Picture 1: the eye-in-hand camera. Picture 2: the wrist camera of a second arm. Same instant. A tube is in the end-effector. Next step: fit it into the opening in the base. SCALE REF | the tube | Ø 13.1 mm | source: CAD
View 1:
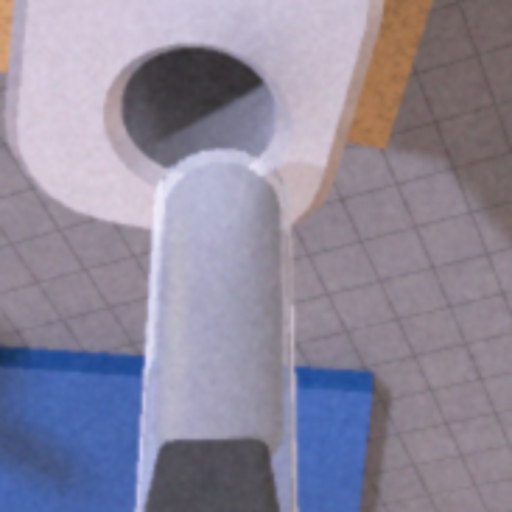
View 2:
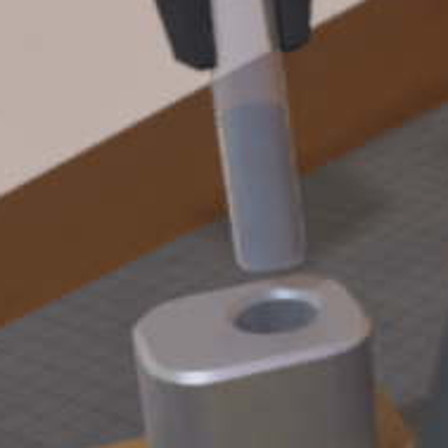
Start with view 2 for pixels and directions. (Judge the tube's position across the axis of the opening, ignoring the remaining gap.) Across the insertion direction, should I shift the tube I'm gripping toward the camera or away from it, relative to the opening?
I should shift it toward the camera.
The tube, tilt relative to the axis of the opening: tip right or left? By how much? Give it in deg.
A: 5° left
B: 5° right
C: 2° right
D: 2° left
C
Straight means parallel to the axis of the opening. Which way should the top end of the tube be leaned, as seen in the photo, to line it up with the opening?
Right
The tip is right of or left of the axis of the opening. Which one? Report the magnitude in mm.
right, 0.3 mm
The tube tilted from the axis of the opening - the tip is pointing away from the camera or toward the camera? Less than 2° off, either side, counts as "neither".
toward
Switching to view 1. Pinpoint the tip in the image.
[222, 198]
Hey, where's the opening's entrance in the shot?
[197, 124]
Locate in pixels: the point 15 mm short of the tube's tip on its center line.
[220, 306]
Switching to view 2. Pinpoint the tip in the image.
[272, 260]
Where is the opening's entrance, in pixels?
[275, 310]
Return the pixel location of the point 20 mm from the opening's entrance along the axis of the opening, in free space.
[266, 215]
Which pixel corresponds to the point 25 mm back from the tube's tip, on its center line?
[255, 137]
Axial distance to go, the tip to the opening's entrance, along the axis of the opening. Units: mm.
8.9 mm
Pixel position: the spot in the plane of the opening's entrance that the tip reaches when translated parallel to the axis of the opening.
[276, 301]
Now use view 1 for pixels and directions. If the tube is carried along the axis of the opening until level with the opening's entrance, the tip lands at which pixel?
[230, 140]
